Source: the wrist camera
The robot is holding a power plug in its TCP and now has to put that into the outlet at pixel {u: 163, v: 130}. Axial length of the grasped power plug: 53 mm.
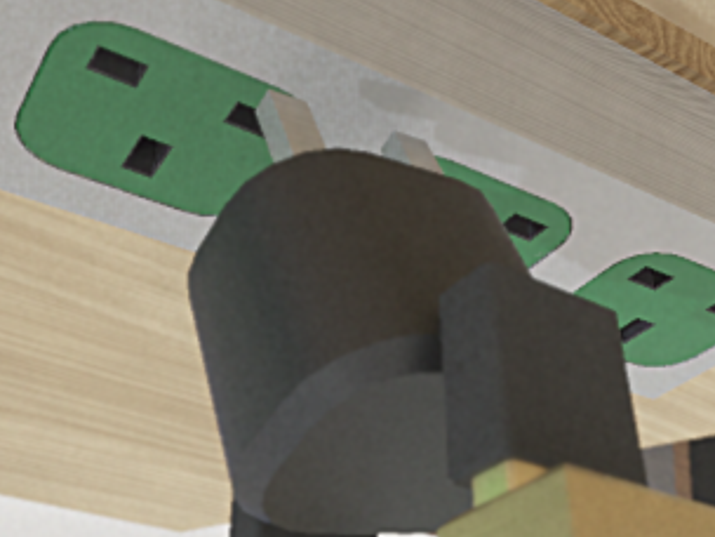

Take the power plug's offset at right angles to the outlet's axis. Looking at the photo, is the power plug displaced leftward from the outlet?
No

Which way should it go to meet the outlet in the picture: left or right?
Left

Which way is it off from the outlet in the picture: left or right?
Right

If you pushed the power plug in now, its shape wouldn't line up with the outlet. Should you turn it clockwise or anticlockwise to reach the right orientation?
Turn it anticlockwise.

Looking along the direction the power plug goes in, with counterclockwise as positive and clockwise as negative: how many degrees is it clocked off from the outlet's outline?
-2°

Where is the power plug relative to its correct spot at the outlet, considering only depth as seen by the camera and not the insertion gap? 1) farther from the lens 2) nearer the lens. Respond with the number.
2

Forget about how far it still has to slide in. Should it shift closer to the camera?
No

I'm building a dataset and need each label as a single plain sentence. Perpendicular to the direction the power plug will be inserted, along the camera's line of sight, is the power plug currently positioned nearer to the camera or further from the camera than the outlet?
It is positioned nearer to the camera.

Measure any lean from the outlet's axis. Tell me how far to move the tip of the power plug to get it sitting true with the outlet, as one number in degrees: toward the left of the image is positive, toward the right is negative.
-15°

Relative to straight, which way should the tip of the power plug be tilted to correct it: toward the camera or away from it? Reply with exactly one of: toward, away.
toward

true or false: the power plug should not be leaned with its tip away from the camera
true

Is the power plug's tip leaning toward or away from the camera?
It's leaning away from the camera.
